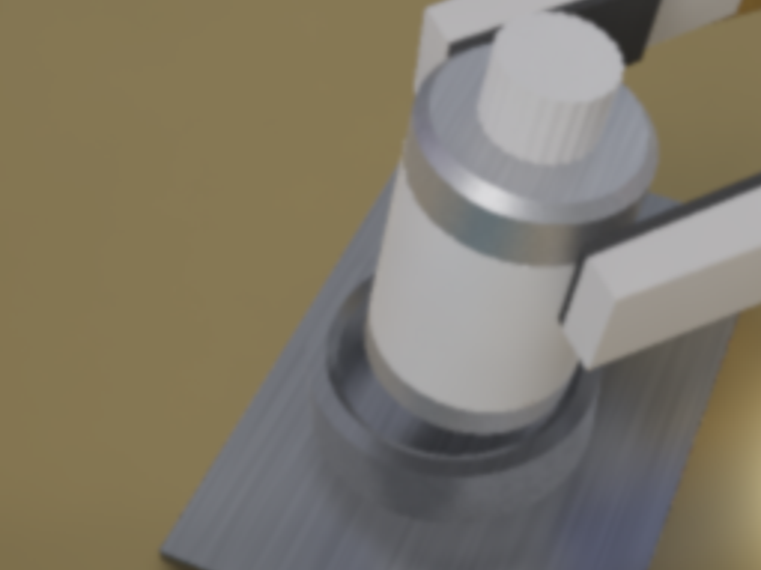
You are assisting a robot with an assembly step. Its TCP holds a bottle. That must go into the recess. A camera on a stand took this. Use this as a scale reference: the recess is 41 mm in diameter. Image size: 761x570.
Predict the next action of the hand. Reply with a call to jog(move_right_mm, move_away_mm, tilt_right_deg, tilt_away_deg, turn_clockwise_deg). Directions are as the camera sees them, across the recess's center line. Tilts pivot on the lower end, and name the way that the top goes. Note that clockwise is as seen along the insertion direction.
jog(-2.3, 5.7, -8, 1, 0)
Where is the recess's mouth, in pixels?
(454, 350)
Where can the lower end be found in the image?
(467, 350)
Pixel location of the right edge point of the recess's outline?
(571, 356)
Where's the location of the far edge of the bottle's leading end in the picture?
(471, 278)
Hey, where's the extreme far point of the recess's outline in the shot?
(459, 261)
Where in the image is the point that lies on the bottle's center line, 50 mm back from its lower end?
(530, 146)
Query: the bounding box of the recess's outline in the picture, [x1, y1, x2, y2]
[337, 261, 570, 449]
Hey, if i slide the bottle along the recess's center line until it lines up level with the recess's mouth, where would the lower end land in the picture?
(466, 377)
